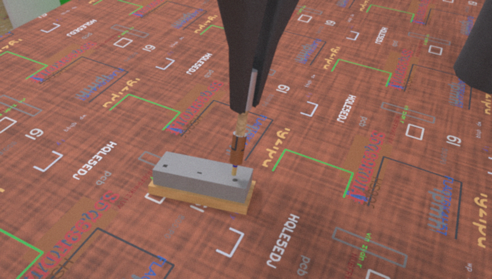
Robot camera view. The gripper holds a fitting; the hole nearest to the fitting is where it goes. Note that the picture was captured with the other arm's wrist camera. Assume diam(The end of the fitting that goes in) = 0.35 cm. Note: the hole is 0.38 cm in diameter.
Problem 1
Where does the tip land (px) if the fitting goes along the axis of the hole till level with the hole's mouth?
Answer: [233, 178]

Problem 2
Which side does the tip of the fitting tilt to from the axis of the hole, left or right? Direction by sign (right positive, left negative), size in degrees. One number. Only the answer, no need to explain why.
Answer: -4

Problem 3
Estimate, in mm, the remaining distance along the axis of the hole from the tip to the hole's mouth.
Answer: 3 mm

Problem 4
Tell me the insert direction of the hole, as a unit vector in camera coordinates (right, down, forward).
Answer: [-0.08, 0.85, 0.52]

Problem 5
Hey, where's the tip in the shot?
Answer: [233, 174]

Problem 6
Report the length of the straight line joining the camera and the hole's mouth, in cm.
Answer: 28.3 cm

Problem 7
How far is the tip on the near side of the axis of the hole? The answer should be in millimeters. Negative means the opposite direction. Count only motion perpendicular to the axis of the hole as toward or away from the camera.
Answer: -2

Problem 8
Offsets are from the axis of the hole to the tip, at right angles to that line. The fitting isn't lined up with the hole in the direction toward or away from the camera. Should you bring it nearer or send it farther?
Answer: Nearer

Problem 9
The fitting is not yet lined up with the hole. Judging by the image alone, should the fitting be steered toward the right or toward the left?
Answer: Toward the right

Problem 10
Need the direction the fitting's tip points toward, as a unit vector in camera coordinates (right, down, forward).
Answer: [-0.15, 0.88, 0.45]

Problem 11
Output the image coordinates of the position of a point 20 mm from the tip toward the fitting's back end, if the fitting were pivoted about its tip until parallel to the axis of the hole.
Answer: [235, 151]

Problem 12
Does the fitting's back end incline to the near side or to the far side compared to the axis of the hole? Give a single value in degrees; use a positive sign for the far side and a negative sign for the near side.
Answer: 5

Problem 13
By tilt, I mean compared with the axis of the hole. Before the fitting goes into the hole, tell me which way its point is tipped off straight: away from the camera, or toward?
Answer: Toward

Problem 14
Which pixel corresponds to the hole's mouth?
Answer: [234, 180]

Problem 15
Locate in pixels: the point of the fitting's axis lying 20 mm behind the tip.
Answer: [237, 150]

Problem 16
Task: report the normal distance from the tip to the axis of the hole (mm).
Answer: 2
